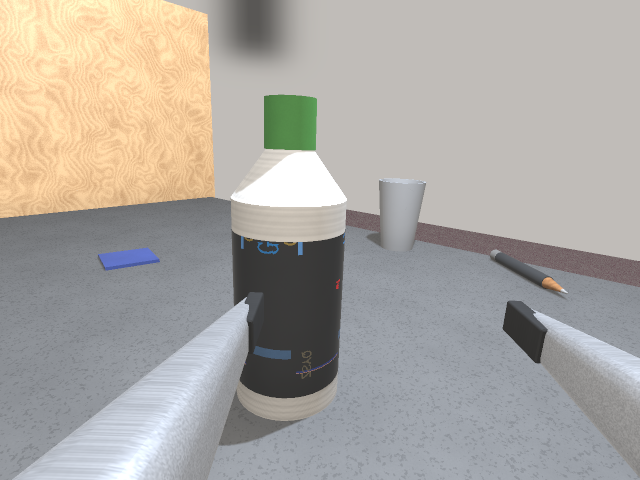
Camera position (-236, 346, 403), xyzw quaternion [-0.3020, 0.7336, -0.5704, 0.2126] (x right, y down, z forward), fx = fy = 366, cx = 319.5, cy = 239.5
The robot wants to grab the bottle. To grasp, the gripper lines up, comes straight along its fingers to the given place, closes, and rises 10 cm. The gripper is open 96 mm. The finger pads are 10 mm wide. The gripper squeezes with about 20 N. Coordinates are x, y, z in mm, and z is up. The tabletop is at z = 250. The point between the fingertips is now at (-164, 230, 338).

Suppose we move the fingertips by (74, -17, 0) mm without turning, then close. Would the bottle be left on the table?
No

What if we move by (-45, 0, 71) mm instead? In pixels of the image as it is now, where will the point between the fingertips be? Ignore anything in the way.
(546, 123)

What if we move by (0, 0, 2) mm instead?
(384, 307)
